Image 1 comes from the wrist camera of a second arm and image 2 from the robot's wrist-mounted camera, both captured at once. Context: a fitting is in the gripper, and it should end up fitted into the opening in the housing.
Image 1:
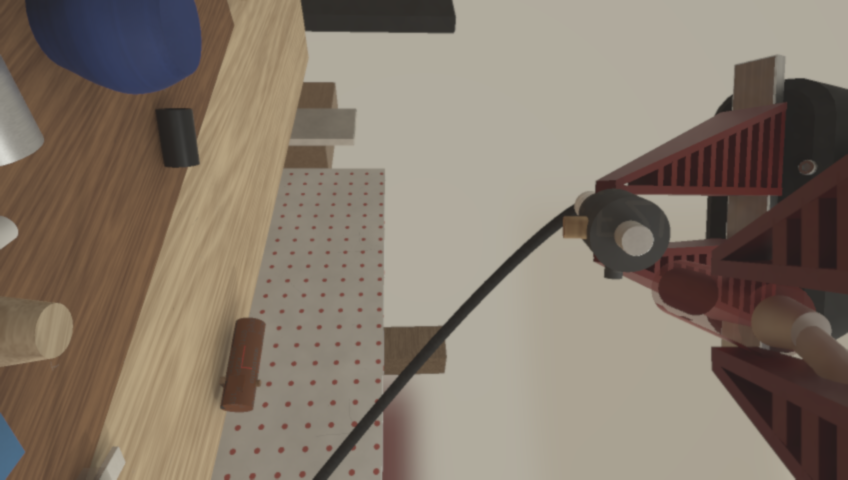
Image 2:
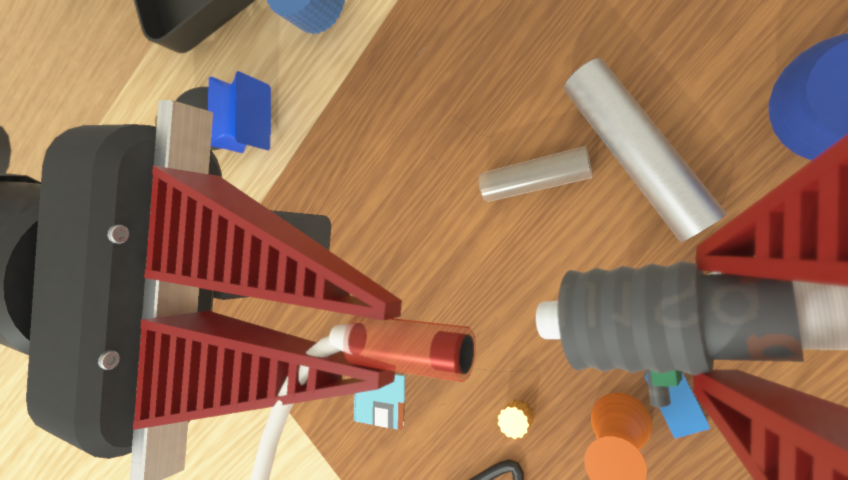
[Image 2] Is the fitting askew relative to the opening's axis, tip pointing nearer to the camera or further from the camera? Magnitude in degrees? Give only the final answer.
10° further
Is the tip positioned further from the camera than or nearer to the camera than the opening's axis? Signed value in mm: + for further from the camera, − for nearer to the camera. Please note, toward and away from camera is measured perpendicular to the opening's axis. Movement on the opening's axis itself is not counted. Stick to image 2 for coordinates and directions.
0
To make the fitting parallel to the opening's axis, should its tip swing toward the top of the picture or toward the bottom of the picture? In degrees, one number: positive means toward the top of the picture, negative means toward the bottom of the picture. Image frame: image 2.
6
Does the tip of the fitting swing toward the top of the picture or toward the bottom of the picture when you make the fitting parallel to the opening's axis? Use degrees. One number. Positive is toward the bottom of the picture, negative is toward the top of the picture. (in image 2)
-6
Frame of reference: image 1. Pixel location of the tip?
(637, 240)
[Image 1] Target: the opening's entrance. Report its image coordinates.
(678, 287)
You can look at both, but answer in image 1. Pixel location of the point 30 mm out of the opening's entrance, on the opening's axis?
(617, 267)
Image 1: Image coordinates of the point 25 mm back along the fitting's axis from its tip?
(611, 221)
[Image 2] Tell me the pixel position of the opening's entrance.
(466, 354)
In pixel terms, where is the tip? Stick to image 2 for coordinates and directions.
(543, 320)
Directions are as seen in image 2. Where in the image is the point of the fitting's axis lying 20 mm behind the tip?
(656, 317)
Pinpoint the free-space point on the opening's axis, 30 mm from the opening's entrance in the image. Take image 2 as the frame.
(626, 376)
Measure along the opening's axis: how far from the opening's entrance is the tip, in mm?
15 mm
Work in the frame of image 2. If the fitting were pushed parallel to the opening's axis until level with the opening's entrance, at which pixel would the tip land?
(471, 313)
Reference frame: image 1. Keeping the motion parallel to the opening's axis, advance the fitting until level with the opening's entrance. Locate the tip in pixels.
(670, 246)
